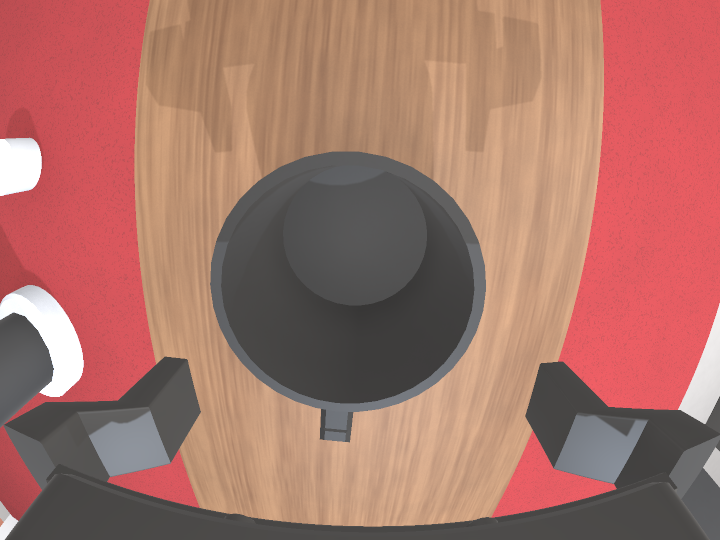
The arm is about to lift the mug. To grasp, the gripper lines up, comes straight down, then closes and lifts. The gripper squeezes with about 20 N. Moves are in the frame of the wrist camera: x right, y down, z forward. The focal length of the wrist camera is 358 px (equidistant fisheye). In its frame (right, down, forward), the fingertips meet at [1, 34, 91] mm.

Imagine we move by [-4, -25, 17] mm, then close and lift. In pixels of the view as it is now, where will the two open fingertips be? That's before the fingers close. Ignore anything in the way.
[200, 295] and [501, 299]

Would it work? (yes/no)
yes
